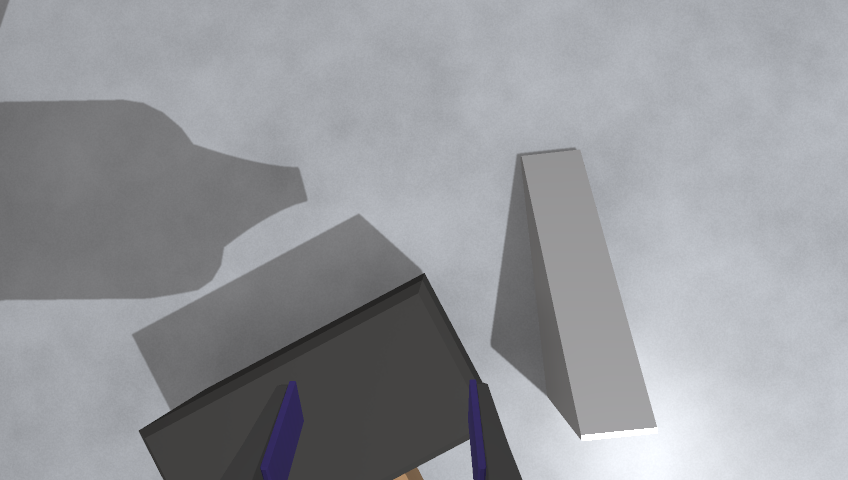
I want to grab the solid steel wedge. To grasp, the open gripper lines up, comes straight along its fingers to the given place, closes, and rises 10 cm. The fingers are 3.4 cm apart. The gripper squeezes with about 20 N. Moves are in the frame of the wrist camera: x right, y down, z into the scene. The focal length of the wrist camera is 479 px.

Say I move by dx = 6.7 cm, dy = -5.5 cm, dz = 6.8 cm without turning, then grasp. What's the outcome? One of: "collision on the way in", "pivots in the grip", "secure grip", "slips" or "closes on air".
closes on air
